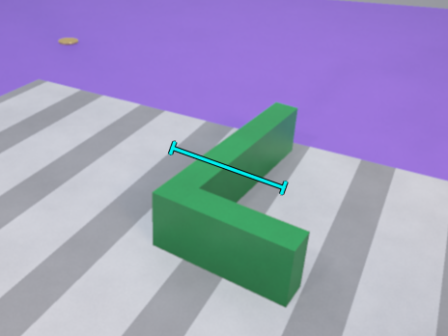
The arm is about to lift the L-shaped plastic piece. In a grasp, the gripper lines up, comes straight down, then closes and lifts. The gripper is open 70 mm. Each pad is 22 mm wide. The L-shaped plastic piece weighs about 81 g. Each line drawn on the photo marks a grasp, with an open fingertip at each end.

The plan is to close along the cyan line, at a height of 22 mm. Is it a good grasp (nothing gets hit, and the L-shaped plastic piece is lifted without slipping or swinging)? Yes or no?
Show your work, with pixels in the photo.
Open fingertips: [172, 147] and [283, 187]
Way in: clear.
The fingers overlap it by 10 mm from their tips.
Width at the pads: 15 mm
Once gripped, the pads press on it head-on.
Weight: about 81 g
Center of mass: [236, 187], 12 mm horizontally from the middle of where it's gripped
The pads can hold that.
Answer: Yes
